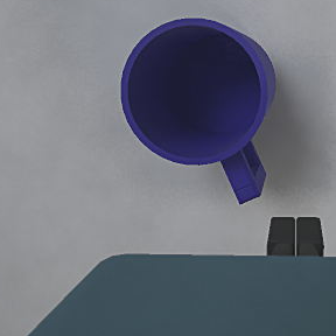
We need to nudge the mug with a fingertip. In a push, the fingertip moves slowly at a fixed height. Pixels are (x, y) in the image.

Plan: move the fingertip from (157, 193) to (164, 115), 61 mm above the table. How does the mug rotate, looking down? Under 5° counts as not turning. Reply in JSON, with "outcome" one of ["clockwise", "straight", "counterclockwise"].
{"outcome": "clockwise"}
